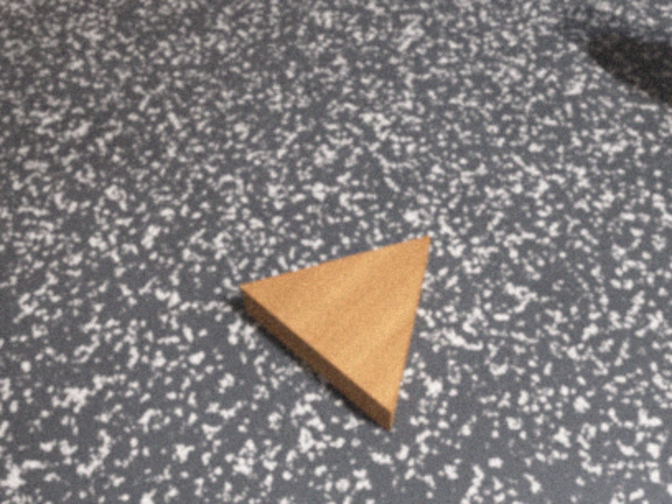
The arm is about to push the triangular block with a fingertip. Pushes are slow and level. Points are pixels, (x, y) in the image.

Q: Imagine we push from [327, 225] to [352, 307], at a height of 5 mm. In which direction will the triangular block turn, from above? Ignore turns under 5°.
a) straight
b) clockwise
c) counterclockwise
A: a
